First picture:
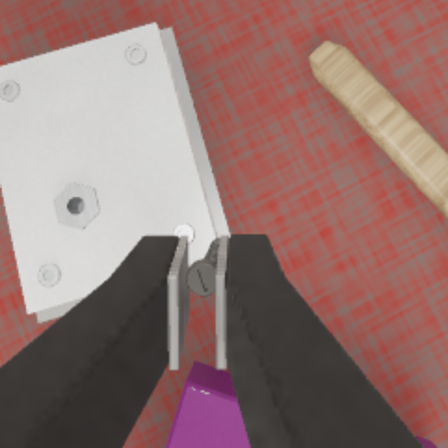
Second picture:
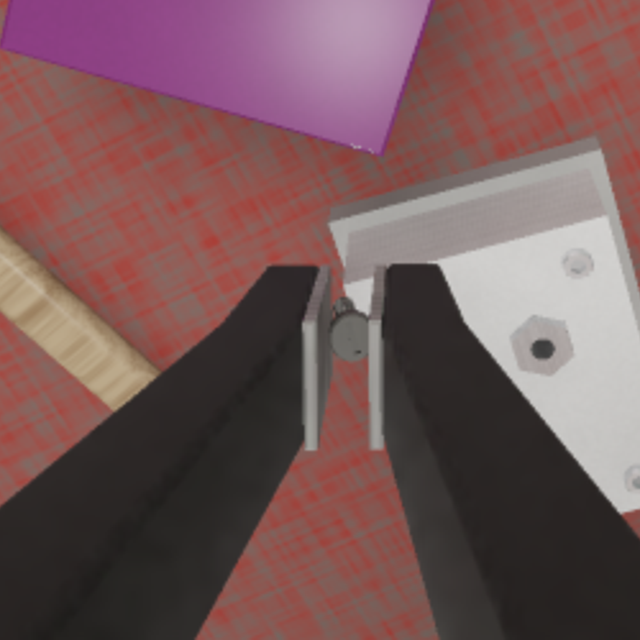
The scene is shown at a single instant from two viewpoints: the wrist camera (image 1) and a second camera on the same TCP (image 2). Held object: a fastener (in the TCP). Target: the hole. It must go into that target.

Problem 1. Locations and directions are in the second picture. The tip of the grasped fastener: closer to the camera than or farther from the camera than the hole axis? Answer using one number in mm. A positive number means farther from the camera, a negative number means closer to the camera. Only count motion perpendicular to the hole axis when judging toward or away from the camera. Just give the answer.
-9

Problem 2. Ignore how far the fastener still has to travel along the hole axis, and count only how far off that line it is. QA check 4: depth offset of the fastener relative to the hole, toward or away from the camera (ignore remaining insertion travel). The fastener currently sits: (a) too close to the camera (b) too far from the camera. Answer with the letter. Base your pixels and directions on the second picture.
a

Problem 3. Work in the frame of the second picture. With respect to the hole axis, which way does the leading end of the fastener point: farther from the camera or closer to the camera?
farther

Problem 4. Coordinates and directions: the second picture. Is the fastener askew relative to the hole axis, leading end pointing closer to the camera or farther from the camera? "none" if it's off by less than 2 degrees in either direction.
farther

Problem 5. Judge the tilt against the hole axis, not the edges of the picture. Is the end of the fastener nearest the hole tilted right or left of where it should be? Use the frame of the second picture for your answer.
left

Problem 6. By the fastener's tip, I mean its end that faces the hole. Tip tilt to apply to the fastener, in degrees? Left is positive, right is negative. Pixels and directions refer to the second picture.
-8°
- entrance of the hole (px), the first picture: (75, 205)
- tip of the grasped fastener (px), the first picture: (218, 245)
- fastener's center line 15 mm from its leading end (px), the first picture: (203, 278)
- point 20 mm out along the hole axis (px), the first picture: (49, 200)
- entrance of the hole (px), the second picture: (542, 349)
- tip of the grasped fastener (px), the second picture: (343, 307)
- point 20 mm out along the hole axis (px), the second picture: (563, 451)
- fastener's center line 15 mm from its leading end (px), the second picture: (352, 336)
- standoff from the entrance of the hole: 1 mm
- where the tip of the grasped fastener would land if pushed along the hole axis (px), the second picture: (344, 303)
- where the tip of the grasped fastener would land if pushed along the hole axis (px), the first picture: (218, 245)

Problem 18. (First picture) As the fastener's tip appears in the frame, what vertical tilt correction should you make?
Tip tilted down

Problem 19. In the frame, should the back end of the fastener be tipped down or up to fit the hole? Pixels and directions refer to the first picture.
up

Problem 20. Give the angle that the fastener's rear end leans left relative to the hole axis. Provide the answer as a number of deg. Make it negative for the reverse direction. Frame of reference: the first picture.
7

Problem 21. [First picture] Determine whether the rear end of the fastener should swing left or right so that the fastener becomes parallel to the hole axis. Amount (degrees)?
right, 7 degrees
